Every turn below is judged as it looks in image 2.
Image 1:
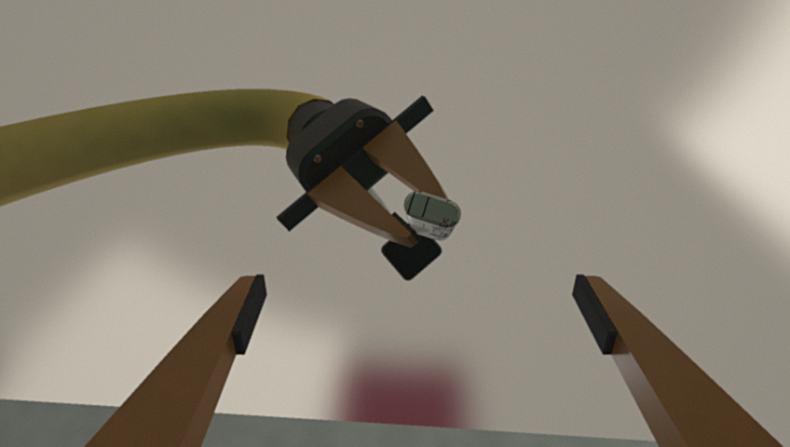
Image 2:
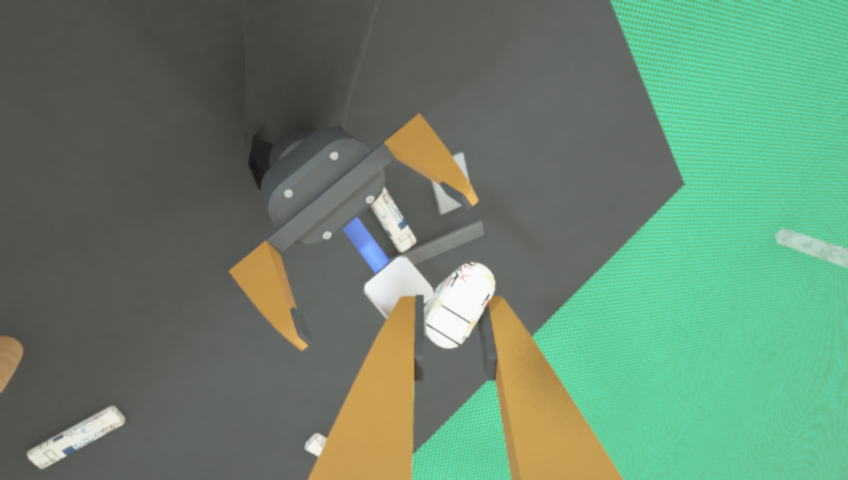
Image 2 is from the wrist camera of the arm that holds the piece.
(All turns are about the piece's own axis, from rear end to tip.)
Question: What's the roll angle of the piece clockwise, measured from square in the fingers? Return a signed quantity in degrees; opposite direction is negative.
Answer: +32
